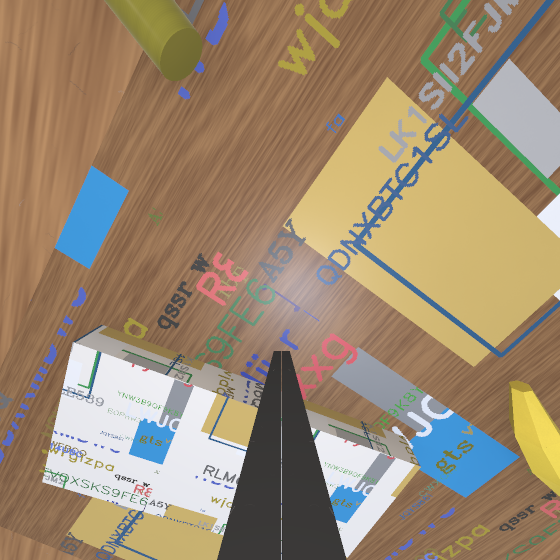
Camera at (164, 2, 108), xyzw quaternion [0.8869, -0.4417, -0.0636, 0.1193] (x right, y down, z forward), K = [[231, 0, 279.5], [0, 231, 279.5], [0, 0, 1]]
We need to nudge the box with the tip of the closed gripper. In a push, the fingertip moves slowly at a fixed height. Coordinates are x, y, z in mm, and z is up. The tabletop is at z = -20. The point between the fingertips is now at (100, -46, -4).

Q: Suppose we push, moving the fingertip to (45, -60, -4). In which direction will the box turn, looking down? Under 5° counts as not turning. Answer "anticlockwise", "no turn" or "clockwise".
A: no turn

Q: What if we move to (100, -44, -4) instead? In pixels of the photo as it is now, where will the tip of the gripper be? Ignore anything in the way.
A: (278, 362)
